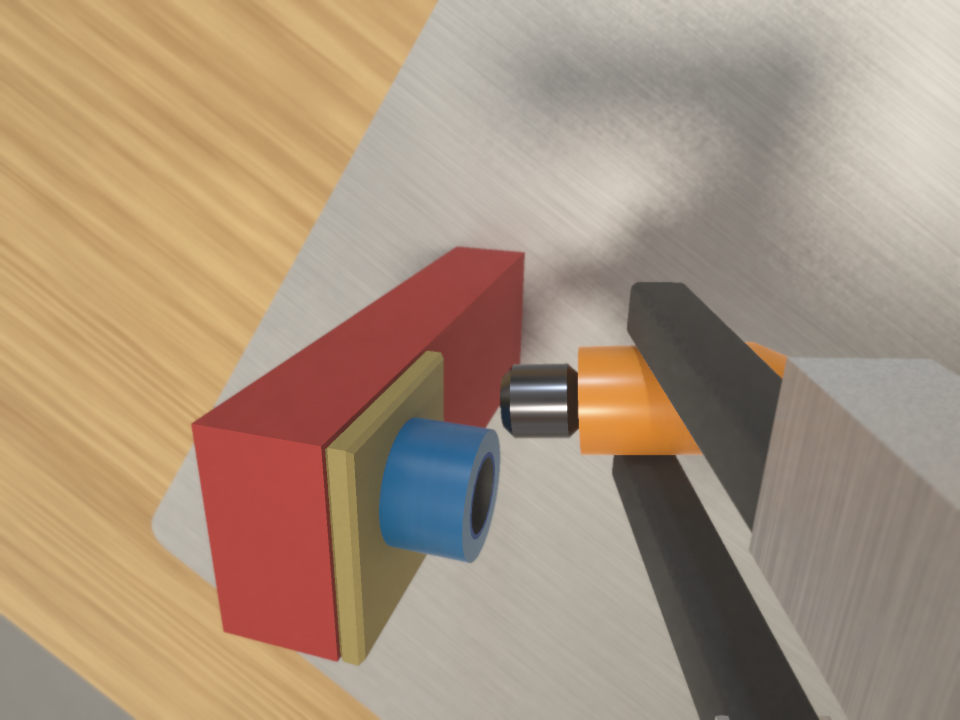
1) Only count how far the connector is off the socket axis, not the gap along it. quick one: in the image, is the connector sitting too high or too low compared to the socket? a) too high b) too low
a
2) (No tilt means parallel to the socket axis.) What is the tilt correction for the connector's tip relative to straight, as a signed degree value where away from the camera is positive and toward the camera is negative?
+4°
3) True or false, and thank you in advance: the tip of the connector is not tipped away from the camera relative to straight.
True
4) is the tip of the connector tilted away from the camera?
no
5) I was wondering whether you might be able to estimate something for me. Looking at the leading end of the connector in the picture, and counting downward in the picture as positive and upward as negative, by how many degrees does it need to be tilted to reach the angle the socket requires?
-9°
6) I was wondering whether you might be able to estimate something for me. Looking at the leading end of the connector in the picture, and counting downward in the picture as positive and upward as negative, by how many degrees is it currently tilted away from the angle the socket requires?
+9°
